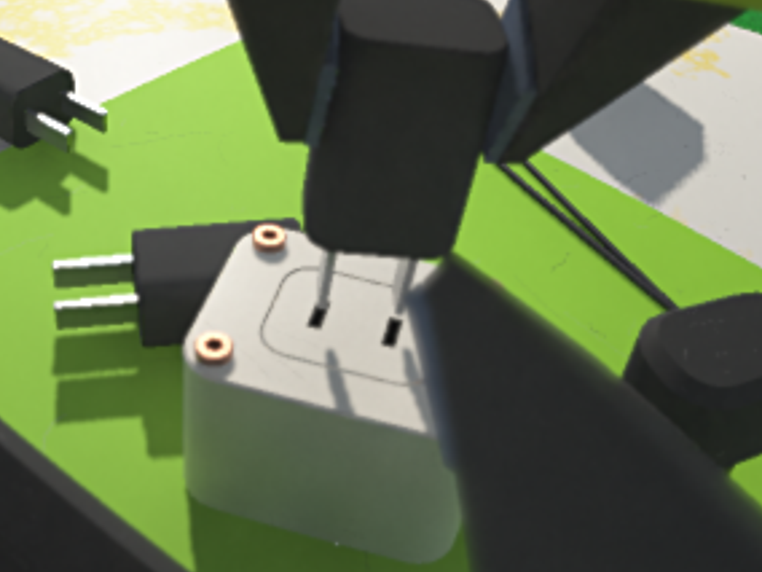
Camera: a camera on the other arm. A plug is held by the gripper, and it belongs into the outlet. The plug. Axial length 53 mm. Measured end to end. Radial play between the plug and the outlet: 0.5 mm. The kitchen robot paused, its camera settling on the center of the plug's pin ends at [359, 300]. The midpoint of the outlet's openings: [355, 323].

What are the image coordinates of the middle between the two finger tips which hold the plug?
[400, 106]
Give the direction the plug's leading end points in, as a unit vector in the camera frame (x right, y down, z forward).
[-0.08, 0.70, 0.71]
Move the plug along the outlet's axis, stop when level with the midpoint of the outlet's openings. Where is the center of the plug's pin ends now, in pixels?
[355, 321]
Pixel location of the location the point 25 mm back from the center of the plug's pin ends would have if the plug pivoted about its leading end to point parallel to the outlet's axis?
[378, 174]
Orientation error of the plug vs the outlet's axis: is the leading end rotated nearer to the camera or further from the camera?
Further
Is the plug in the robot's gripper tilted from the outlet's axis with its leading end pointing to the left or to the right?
Left
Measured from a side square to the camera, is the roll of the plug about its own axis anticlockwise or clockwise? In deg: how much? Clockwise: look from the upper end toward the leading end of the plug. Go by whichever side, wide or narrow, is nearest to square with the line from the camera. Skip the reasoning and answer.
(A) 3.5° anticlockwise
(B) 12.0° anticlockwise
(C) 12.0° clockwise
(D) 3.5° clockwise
B
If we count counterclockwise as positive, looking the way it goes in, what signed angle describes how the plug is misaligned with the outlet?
16.8°
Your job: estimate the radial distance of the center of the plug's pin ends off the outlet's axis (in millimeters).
0.3
